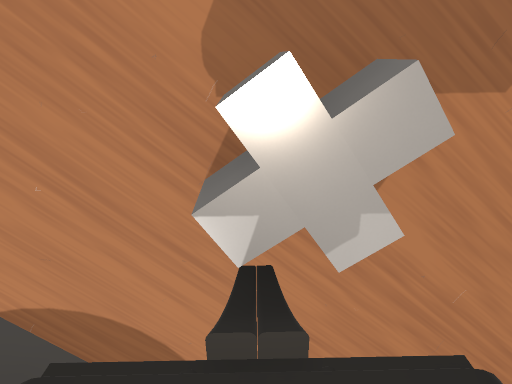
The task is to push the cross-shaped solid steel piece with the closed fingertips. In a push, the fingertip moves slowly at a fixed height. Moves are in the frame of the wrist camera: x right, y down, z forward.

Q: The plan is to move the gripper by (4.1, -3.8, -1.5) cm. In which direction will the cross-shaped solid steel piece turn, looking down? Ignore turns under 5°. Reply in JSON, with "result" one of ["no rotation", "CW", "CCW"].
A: {"result": "CCW"}

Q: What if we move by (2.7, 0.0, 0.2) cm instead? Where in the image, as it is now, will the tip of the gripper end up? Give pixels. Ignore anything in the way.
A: (319, 269)

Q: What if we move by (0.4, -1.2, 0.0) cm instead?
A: (265, 241)
